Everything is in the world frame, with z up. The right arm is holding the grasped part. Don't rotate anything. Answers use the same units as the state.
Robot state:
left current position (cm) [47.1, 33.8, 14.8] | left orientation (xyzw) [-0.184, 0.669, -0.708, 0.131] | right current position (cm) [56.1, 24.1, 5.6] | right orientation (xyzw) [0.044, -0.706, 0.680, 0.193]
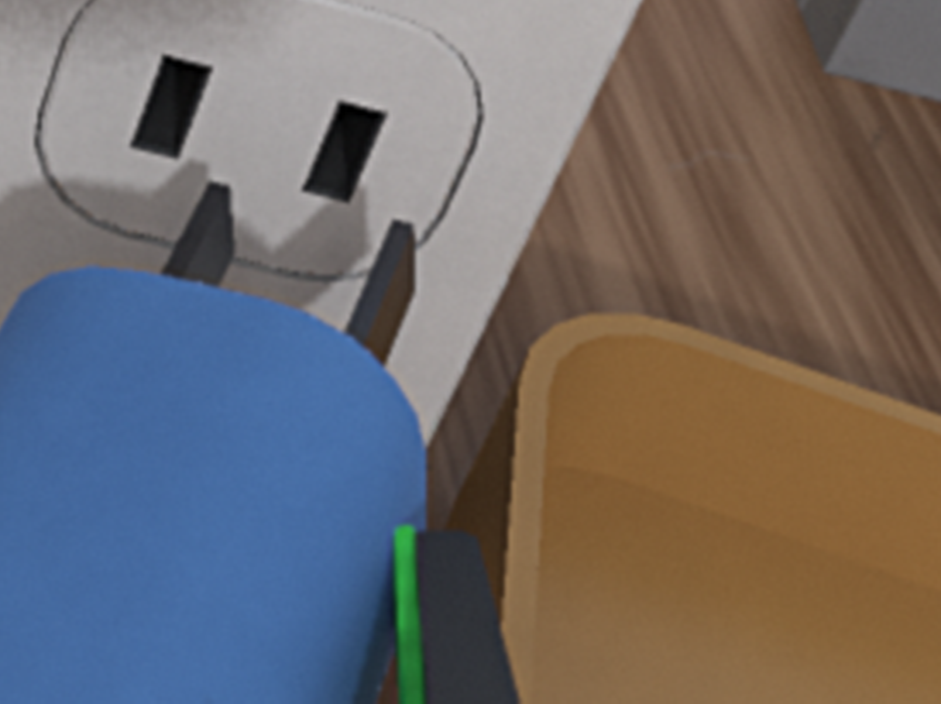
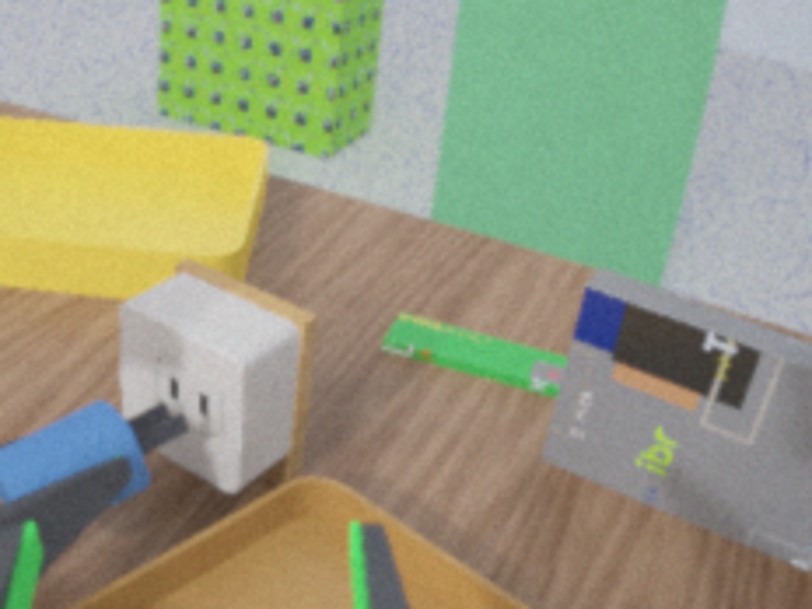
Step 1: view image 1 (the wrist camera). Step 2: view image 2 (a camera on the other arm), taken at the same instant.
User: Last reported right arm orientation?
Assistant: [0.044, -0.706, 0.680, 0.193]

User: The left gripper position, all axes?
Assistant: [47.1, 33.8, 14.8]
